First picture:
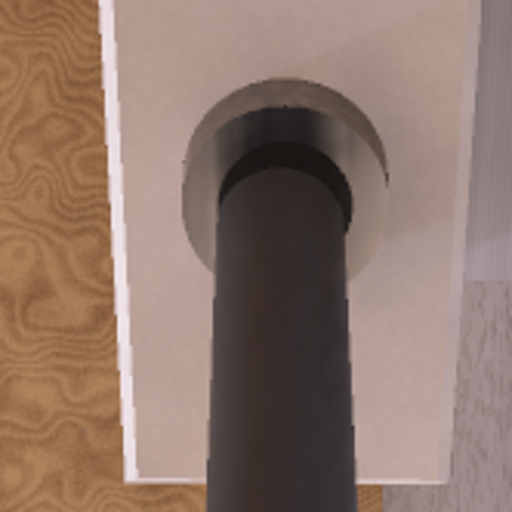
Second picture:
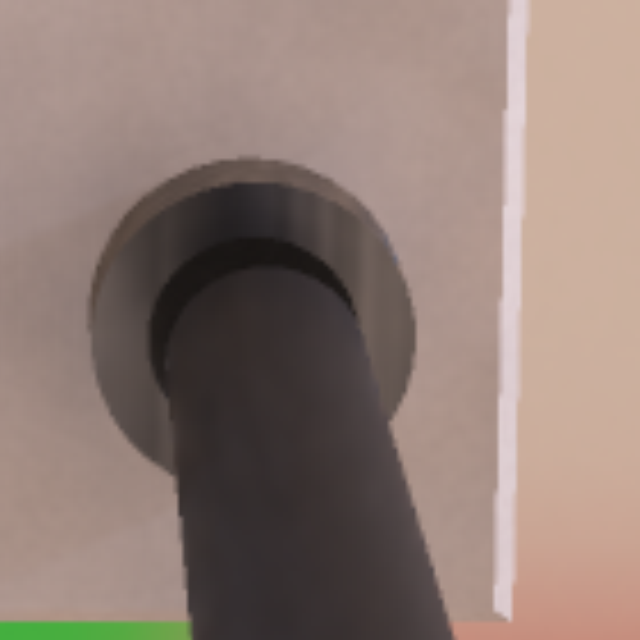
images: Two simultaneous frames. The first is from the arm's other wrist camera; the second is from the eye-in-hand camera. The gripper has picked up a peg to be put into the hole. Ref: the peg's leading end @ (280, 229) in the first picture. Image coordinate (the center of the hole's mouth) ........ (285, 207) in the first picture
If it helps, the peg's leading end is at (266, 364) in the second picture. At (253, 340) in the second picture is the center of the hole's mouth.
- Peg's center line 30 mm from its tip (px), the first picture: (281, 454)
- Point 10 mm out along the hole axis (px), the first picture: (284, 273)
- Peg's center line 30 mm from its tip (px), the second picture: (313, 606)
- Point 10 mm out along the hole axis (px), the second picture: (267, 406)
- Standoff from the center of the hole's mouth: 3.6 mm
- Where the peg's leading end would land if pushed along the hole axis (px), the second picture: (261, 341)
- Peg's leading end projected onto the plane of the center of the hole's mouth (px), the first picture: (280, 206)
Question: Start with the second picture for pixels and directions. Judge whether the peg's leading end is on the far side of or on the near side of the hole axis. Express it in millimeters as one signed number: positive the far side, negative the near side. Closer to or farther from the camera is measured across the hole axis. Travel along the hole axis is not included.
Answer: 0.2
